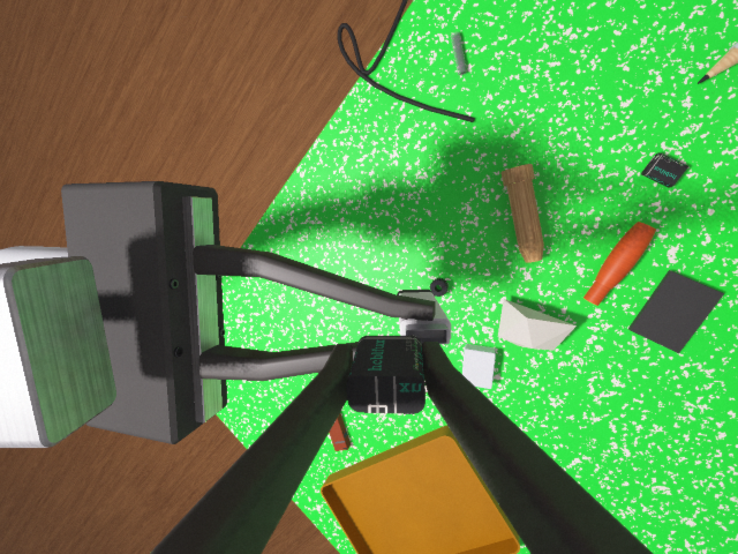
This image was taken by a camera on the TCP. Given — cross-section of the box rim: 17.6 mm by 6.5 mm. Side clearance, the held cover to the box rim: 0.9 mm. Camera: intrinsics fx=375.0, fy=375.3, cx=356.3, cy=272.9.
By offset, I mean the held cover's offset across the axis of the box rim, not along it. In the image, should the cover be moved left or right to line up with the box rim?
Right
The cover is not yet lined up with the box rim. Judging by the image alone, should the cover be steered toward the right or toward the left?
Toward the right
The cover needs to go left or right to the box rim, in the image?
Right
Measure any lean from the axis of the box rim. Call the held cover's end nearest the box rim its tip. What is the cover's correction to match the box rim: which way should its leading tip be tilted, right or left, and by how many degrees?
Left, 4 degrees
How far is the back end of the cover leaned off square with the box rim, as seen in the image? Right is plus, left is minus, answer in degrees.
-4°
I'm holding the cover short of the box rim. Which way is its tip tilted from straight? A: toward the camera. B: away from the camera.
A
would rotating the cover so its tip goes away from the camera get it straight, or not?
yes
